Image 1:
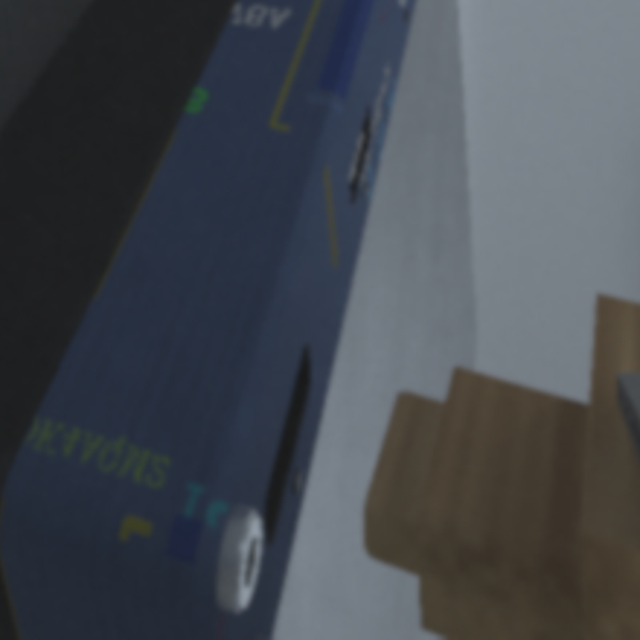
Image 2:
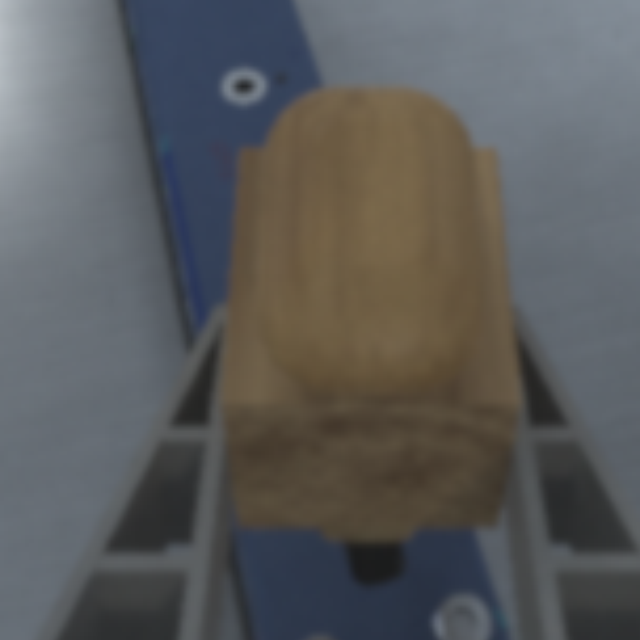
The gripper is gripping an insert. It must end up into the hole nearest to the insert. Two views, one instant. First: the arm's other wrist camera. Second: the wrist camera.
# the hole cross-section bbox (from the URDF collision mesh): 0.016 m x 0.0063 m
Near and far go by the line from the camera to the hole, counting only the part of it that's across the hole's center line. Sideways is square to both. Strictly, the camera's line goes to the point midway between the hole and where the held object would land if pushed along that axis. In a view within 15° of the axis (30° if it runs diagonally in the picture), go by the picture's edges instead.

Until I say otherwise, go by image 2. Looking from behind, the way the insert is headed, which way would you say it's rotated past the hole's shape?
Clockwise.
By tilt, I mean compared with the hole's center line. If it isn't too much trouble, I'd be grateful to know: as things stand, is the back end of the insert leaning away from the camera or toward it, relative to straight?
Toward
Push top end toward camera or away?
away
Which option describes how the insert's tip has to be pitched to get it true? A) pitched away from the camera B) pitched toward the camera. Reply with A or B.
B
